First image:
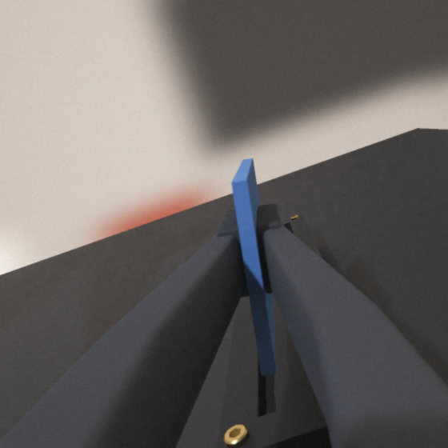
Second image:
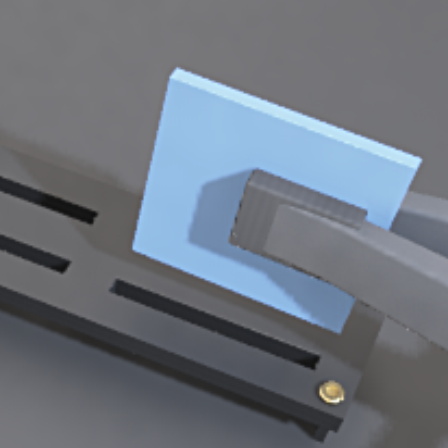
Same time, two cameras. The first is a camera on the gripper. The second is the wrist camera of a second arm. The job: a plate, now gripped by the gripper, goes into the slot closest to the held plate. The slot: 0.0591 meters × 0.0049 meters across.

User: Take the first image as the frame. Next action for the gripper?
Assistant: Tilt the plate's tail end 11° left and 3° away from the camera, pivoting on its lower end. Move the plate 4.6 mm left and 3.5 mm away from the camera. Then slide it straight in.
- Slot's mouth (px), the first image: (265, 356)
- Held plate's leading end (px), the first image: (268, 323)
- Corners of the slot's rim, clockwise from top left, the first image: (258, 319), (270, 315), (275, 410), (257, 416)
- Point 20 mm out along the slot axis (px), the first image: (244, 300)
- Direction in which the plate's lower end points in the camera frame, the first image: [0.15, 0.99, 0.05]
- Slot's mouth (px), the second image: (213, 322)
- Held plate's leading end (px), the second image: (236, 286)
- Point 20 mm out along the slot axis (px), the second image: (224, 277)
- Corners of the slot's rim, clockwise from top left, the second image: (116, 277), (320, 355), (314, 369), (109, 291)
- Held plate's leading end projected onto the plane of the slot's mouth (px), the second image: (229, 311)
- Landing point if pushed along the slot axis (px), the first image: (279, 355)
